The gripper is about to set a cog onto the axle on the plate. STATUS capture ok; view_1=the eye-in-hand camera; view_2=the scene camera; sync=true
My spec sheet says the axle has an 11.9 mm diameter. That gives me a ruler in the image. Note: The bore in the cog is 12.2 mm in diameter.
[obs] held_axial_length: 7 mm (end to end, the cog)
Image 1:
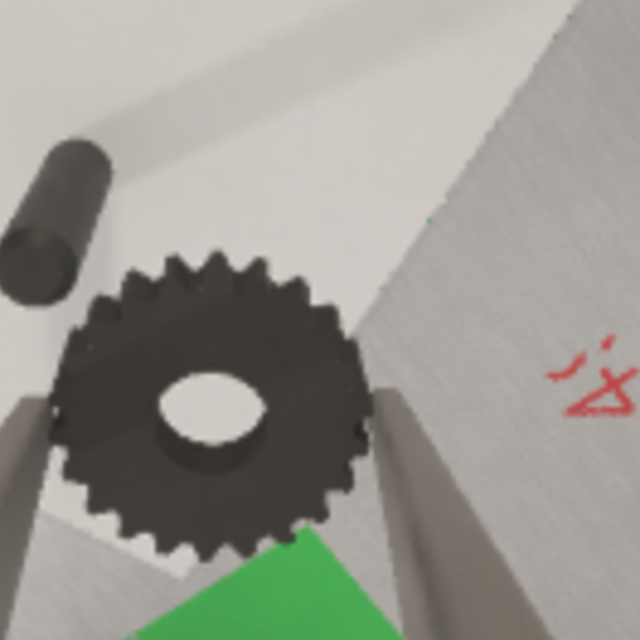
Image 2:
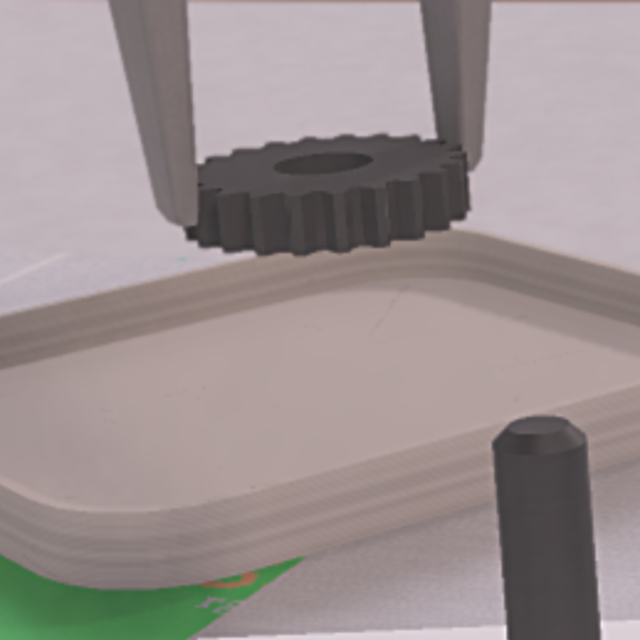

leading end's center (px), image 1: (212, 395)
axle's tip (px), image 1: (32, 273)
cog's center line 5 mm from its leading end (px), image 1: (210, 415)
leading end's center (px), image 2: (327, 221)
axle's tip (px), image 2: (538, 424)
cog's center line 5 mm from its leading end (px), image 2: (323, 180)
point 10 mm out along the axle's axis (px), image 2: (532, 347)
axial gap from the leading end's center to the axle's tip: 29.8 mm
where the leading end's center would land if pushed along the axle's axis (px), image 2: (348, 458)
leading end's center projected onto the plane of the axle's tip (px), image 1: (217, 295)

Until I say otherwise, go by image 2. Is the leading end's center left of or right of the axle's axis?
left

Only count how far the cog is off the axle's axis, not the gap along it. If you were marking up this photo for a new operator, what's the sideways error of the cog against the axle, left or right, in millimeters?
Left, 23.7 mm
